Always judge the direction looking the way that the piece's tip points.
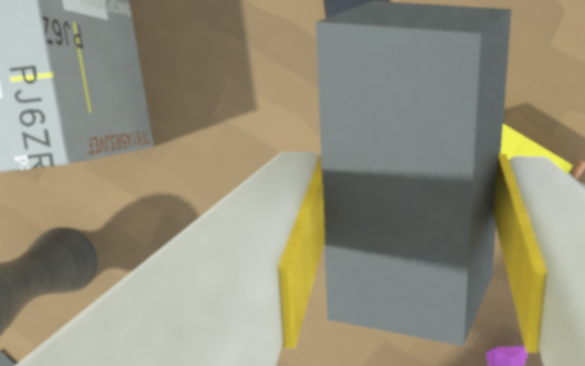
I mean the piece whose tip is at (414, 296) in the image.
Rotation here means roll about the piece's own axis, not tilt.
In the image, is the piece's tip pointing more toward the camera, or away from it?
away

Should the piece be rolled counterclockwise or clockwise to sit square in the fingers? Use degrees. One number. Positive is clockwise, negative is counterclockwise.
-17

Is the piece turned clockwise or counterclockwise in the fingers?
clockwise
